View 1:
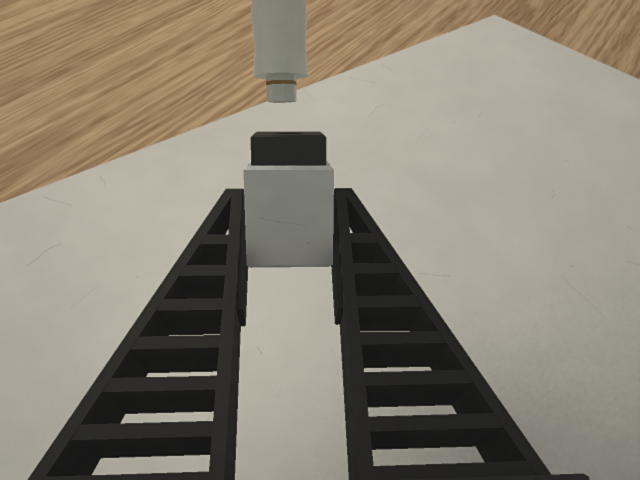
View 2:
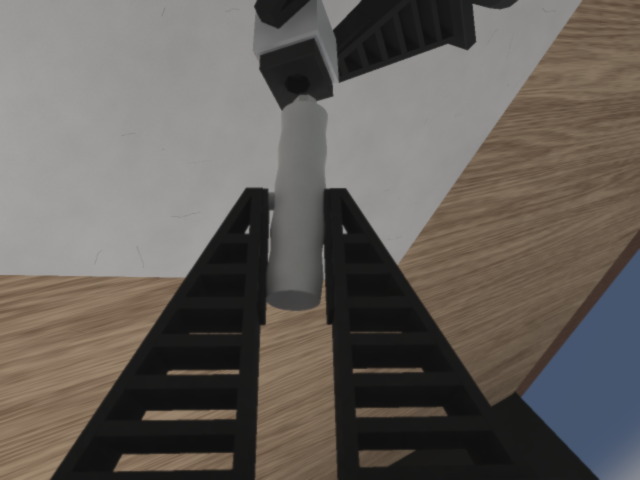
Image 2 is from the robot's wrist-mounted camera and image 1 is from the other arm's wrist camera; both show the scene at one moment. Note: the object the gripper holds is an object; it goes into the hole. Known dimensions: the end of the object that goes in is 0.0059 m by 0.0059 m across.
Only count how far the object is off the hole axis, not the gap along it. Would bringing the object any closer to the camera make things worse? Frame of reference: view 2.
No
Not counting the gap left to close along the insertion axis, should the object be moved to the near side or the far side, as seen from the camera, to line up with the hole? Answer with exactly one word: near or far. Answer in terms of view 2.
near
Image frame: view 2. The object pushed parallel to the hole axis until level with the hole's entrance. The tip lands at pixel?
x=305, y=86
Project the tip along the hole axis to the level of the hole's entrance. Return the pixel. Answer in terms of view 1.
x=282, y=133
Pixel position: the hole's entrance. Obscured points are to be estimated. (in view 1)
x=288, y=133
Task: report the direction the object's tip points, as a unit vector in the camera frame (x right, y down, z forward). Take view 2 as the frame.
[0.03, -0.86, 0.51]
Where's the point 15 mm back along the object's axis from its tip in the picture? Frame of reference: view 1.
x=279, y=27
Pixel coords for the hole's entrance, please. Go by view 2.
x=297, y=84
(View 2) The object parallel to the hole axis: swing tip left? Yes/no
Yes
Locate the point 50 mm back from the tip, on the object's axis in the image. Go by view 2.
x=295, y=270
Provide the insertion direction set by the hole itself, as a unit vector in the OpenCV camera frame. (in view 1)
[0.00, 0.97, 0.26]
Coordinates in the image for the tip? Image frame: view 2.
x=305, y=102
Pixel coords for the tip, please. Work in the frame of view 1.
x=281, y=101
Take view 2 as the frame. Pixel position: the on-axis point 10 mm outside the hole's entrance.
x=297, y=109
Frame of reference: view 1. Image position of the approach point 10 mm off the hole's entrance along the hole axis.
x=288, y=85
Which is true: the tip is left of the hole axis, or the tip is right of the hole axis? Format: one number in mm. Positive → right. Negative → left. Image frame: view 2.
2.1
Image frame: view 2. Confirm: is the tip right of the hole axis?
Yes
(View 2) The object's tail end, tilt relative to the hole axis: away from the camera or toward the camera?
Away
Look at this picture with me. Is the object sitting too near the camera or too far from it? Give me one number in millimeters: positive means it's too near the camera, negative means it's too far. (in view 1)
+1.8 mm
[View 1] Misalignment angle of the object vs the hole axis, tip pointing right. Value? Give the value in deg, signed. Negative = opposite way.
1
